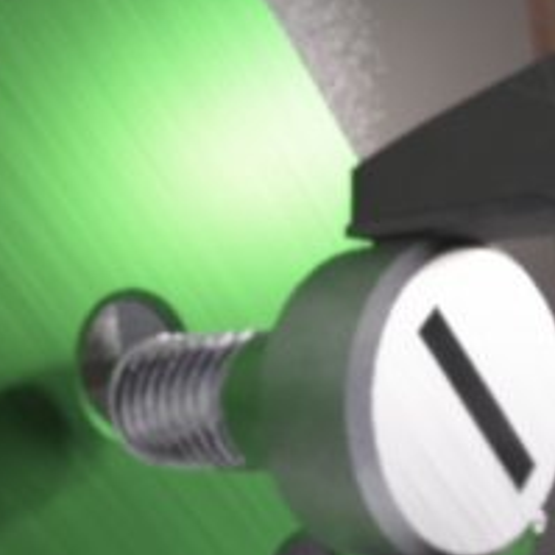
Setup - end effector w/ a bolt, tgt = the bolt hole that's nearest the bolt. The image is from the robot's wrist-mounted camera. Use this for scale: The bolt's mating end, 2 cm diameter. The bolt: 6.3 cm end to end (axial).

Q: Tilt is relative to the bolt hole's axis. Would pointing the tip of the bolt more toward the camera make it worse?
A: No

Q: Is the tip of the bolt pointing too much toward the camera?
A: No

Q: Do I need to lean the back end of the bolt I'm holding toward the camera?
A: No.

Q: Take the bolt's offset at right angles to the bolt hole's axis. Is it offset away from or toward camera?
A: Toward

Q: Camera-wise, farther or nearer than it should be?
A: Nearer

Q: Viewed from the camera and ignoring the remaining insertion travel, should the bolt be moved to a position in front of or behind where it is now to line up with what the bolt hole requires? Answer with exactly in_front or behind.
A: behind

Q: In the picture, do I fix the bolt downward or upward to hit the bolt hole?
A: Fix it upward in the picture.
